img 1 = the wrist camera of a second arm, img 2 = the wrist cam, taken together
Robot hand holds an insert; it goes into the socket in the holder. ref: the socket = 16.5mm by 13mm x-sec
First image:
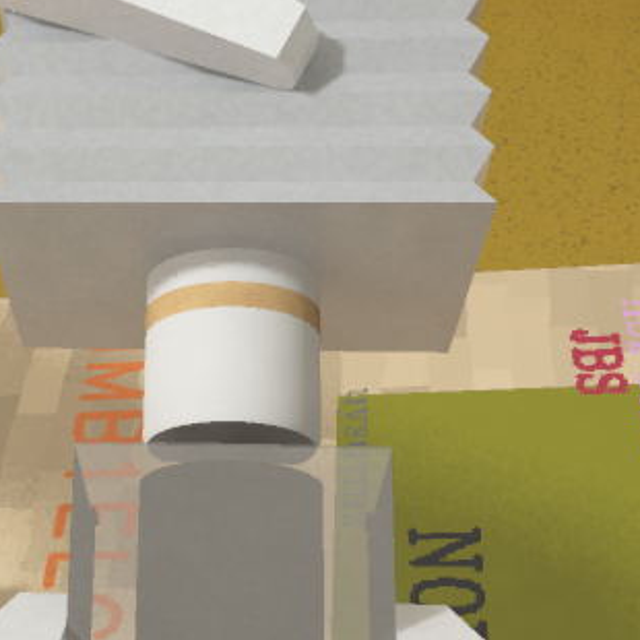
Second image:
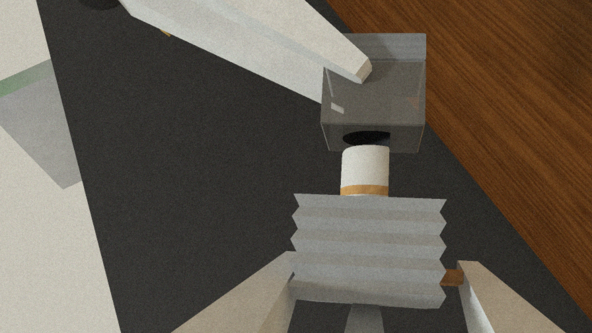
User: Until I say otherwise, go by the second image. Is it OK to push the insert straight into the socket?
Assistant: Yes. It's lined up and straight, so push it straight in.
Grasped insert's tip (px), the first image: (231, 448)
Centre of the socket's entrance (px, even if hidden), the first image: (230, 487)
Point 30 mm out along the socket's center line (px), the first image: (234, 189)
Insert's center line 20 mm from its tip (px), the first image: (233, 248)
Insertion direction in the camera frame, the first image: [-0.06, 0.93, -0.36]
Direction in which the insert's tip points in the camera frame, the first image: [-0.06, 0.93, -0.36]
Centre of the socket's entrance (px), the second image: (372, 139)
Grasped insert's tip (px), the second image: (371, 152)
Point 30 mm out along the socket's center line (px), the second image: (368, 249)
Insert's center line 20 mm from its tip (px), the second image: (369, 225)
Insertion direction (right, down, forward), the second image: [0.07, -0.97, 0.24]
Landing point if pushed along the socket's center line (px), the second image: (372, 139)
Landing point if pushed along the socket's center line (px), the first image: (230, 487)
